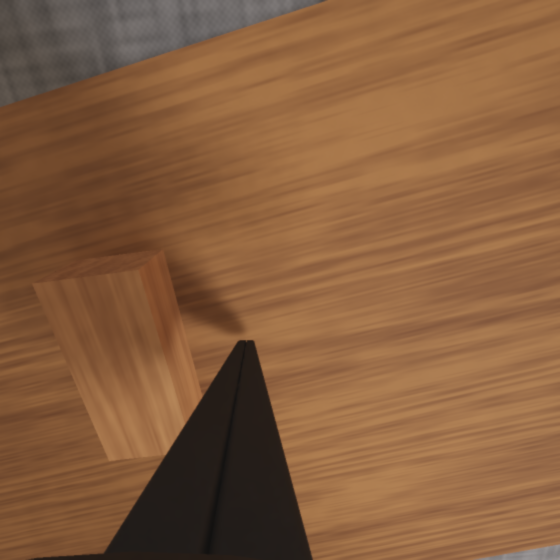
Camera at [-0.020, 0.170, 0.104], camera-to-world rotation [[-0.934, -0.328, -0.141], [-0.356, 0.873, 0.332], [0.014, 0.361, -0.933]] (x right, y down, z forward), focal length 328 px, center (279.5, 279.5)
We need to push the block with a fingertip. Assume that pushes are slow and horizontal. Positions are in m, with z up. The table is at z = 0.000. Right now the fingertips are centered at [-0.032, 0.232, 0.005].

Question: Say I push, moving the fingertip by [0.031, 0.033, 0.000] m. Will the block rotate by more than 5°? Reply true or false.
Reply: true

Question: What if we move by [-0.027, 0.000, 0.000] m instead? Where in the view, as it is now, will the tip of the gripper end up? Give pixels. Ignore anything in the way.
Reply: [318, 366]
